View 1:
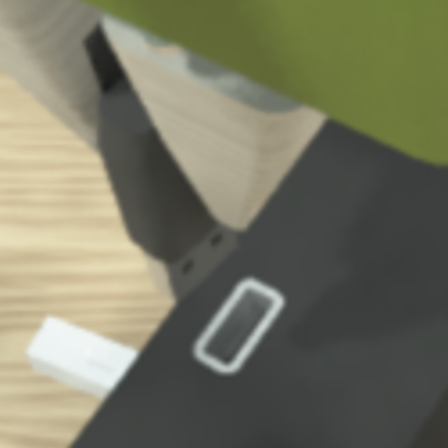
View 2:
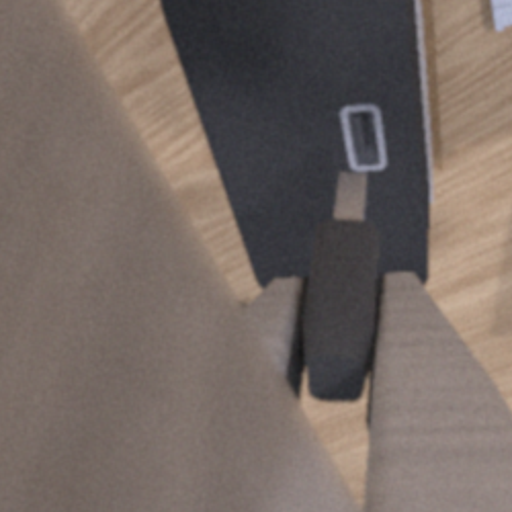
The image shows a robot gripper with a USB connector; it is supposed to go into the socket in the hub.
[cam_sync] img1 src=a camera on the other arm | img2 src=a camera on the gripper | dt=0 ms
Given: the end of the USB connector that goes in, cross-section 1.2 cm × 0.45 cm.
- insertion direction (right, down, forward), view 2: [0.05, -0.73, 0.68]
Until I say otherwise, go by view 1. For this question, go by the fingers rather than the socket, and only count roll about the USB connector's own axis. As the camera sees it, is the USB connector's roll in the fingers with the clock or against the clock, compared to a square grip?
with the clock
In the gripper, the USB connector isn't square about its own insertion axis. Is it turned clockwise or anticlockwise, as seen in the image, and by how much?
clockwise, 9°
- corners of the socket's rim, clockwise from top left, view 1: [248, 285], [277, 300], [229, 367], [200, 351]
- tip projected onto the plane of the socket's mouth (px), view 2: [361, 122]
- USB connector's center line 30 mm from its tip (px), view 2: [339, 338]
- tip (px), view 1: [196, 266]
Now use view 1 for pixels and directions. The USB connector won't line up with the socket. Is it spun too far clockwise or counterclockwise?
It's spun 9° too far clockwise.
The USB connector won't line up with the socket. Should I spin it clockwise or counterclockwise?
Spin it 9° counterclockwise.
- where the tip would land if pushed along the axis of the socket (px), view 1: [224, 346]
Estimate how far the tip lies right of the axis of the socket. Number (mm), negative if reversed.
-3.0
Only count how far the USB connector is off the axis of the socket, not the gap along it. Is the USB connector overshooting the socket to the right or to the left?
left
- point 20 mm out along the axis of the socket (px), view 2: [357, 202]
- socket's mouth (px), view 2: [364, 139]
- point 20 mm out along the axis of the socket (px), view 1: [217, 259]
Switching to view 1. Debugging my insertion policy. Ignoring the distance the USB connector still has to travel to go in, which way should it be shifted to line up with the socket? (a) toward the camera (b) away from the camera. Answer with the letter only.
b
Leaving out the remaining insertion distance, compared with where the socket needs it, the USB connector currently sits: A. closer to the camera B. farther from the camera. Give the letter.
A
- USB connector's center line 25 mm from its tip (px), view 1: [165, 156]
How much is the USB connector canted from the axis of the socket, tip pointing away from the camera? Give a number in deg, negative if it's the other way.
-2
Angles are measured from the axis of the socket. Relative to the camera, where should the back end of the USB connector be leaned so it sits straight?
Toward the camera
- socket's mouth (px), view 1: [238, 326]
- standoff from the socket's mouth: 24.1 mm
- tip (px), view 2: [352, 199]
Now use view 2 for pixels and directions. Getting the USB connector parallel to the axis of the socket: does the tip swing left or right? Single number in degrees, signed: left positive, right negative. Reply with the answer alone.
-1
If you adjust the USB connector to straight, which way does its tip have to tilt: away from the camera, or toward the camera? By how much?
Away from the camera, 2 degrees
